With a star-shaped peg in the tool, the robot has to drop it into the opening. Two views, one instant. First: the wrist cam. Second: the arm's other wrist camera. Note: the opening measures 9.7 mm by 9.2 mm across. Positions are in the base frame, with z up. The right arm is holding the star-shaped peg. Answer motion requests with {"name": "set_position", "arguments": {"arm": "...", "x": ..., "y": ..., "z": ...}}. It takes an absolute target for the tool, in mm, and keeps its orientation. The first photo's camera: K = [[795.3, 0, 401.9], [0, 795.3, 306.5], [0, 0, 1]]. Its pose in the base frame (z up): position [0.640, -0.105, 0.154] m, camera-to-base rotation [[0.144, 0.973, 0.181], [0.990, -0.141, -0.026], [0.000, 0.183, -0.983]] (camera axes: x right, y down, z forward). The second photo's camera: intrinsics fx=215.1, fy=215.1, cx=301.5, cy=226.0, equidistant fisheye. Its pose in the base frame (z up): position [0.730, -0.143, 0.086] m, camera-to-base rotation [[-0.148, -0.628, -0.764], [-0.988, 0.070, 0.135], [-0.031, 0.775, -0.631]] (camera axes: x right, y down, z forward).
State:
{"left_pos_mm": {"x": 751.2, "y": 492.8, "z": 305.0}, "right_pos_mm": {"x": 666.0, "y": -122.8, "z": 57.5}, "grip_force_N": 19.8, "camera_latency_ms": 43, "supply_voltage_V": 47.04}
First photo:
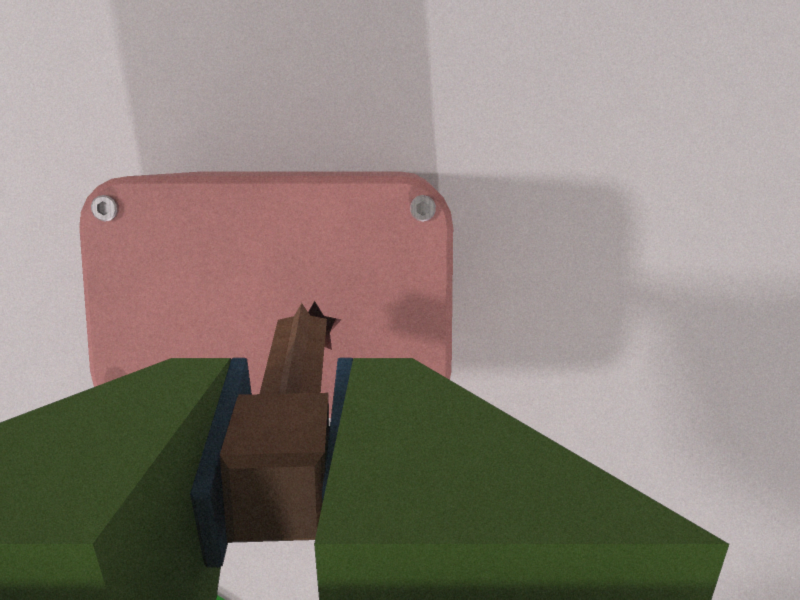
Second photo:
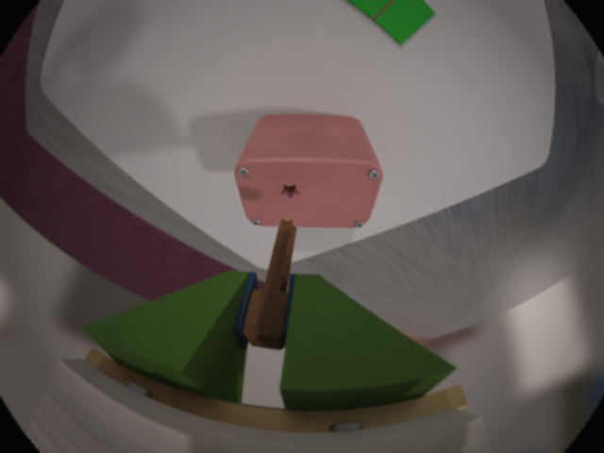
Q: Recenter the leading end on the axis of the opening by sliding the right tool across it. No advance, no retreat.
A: {"name": "set_position", "arguments": {"arm": "right", "x": 669.8, "y": -123.3, "z": 57.5}}
